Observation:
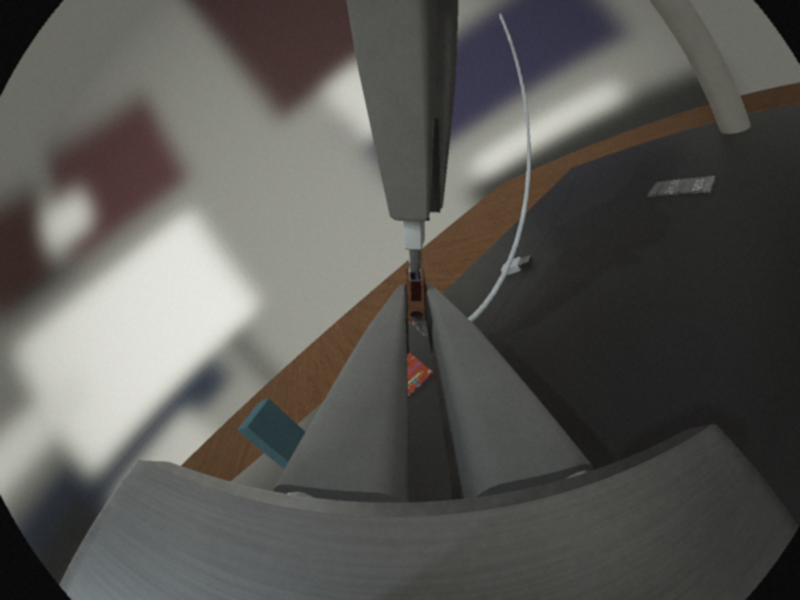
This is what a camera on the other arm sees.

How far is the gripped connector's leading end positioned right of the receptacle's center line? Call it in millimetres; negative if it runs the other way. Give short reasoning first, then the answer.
Tip at [416, 267], receptacle at [415, 274]
Gap along the axis ≈ 4.7 mm
Pushed straight in, it lands at [416, 276]
Its miss has a component of 0.9 px right
Scale that way ≈ 2.0 px/mm
Offset = 0.9 / 2.0 = 0.4 mm
Answer: 0.4
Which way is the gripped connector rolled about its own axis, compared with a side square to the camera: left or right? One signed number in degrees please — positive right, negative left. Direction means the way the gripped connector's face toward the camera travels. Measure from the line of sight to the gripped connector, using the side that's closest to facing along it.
-9
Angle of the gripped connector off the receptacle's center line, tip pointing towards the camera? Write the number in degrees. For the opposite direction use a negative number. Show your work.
Tip at [416, 267]
20 mm back along its center line: [414, 228]
If it were straight, that would be at [414, 228]
The difference has a component of 0.0 px farther from the camera
At about 0.58 px/mm, that's 0.0 / 0.58 = 0.0 mm
Its tail end leans asin(0.0 / 20) = 0° that way
Answer: 0
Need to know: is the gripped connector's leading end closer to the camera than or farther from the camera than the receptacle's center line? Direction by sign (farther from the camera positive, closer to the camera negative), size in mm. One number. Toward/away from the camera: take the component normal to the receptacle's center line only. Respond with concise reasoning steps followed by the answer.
Tip at [416, 267], receptacle at [415, 274]
Gap along the axis ≈ 4.7 mm
Pushed straight in, it lands at [416, 276]
Its miss has a component of 1.7 px closer to the camera
Scale that way ≈ 0.85 px/mm
Offset = 1.7 / 0.85 = 2.0 mm
Answer: -2.0
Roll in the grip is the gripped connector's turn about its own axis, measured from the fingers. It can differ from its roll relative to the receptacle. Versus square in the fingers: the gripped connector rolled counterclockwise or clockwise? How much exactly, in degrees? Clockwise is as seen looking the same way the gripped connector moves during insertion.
counterclockwise, 13 deg
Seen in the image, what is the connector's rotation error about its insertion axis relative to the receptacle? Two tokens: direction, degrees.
clockwise 10
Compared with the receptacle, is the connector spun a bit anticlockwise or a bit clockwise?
clockwise
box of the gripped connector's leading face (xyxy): [409, 262, 422, 272]
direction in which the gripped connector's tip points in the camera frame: [0.04, 0.87, 0.49]
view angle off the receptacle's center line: 65 deg
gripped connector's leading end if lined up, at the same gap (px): [415, 265]
